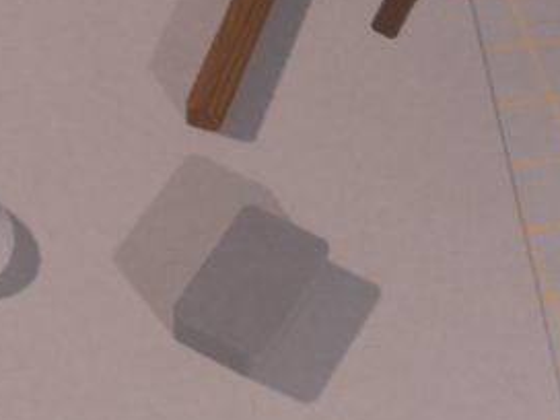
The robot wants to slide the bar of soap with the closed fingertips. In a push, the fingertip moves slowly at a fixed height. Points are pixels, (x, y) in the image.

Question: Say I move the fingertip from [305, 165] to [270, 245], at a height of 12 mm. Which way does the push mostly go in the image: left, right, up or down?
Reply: down

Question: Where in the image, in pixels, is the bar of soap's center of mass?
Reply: [251, 290]

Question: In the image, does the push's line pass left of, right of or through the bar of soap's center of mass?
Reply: Through it

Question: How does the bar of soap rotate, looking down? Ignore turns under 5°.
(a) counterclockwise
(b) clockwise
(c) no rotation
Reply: c
